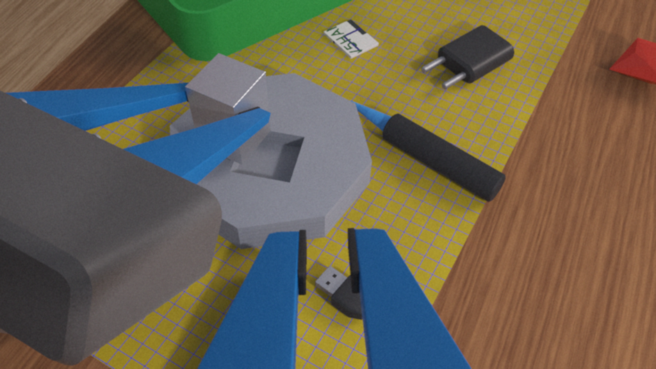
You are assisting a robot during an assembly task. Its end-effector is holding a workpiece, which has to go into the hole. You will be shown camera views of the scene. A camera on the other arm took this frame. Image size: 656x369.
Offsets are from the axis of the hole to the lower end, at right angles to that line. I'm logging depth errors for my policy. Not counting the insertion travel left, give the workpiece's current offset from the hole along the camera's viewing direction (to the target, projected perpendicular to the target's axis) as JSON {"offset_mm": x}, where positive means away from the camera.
{"offset_mm": 8.7}
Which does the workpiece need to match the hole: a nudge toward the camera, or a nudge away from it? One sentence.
It needs a nudge toward the camera.
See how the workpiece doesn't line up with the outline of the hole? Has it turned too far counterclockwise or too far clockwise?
clockwise
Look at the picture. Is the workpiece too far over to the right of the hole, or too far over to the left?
left
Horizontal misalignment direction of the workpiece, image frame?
left
